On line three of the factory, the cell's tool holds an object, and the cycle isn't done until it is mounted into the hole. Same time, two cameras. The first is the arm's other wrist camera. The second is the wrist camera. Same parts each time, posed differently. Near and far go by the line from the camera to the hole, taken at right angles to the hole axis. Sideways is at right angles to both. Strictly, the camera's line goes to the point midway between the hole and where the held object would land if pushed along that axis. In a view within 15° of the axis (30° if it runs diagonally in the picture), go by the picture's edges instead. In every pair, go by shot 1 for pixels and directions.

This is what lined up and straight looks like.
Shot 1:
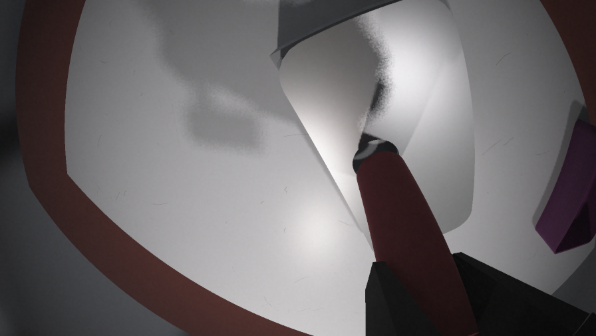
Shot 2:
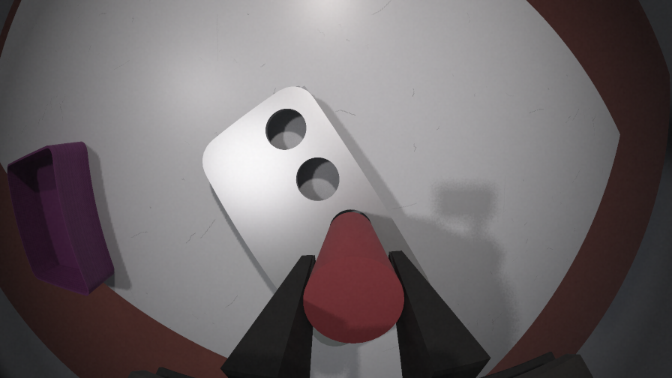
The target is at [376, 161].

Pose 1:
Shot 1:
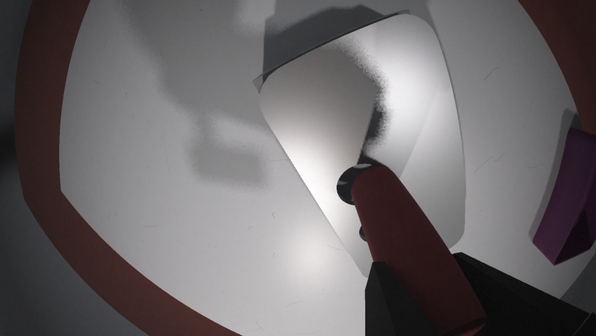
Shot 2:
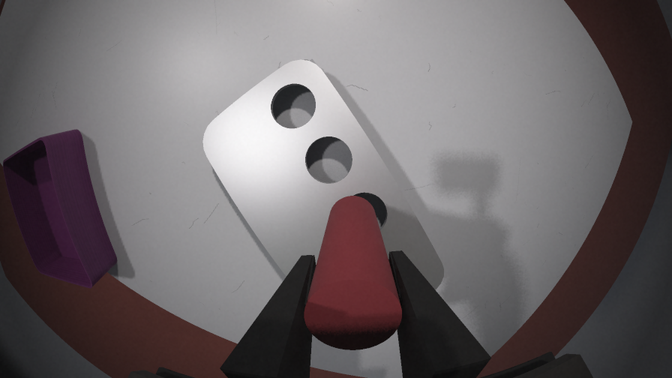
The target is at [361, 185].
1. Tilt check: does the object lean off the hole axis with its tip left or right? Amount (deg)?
2° left
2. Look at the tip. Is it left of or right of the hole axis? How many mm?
7 mm right
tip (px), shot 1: [375, 189]
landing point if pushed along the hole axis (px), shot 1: [373, 185]

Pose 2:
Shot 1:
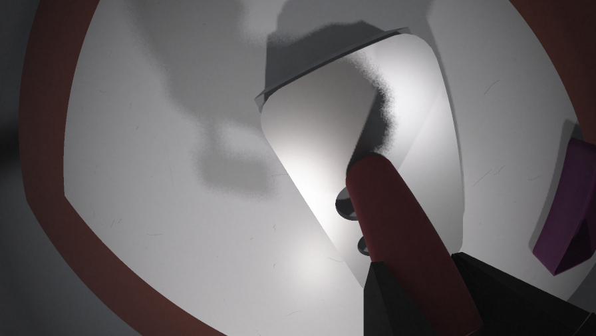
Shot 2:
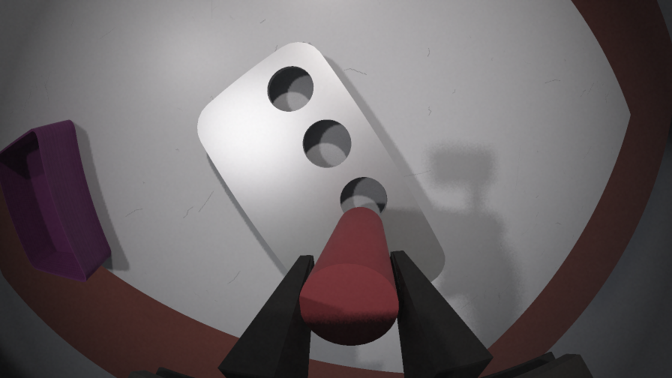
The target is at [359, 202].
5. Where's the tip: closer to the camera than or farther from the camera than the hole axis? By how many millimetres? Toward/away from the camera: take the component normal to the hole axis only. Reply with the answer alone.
15 mm closer
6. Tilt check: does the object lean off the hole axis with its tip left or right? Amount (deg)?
2° left
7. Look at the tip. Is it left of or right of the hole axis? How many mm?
11 mm right
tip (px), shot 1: [370, 178]
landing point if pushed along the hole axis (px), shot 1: [369, 176]

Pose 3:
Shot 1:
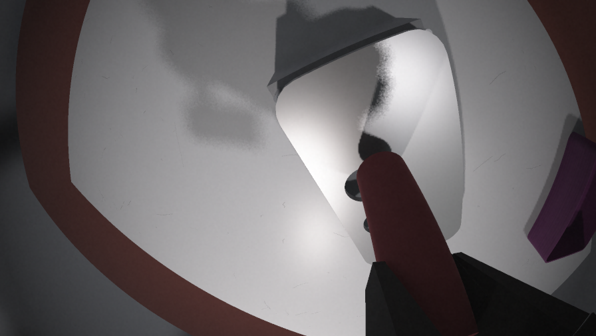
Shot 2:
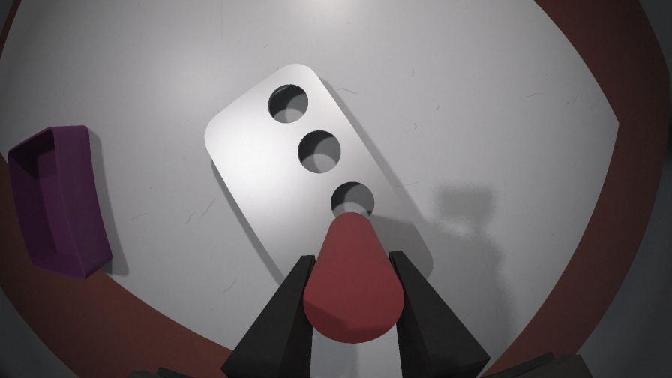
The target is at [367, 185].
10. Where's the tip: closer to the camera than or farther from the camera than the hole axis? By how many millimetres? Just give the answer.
15 mm closer
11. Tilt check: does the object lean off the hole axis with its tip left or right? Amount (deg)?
0°
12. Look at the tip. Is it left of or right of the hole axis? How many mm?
11 mm right
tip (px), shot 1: [381, 173]
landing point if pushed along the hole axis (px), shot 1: [376, 161]

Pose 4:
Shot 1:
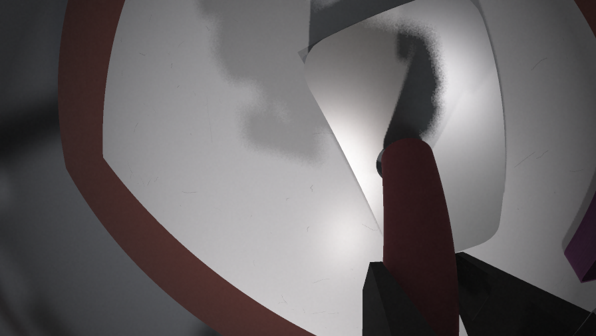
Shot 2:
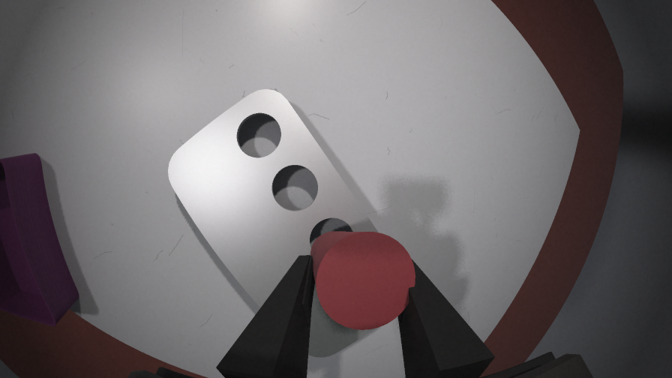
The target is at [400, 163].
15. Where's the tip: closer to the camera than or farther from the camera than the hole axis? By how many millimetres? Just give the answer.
6 mm closer
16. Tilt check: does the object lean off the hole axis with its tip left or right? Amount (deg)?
6° right
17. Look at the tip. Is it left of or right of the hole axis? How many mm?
4 mm right
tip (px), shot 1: [407, 159]
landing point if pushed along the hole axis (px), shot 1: [405, 152]

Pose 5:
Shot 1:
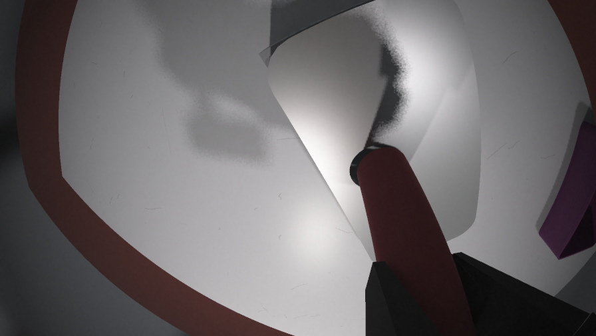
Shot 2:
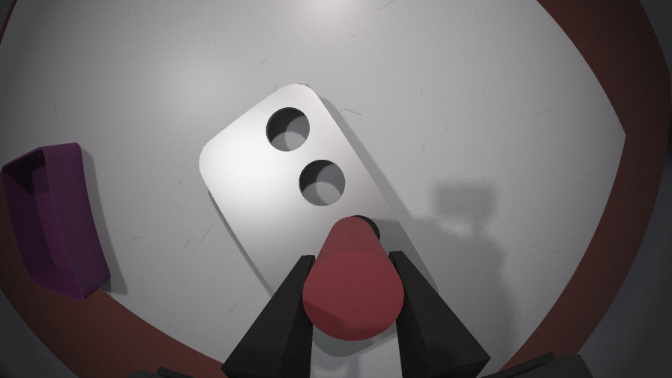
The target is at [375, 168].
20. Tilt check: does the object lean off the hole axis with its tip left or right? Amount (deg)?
1° right
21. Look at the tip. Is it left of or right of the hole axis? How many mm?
3 mm right
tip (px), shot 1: [382, 169]
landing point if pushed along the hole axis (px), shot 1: [381, 168]
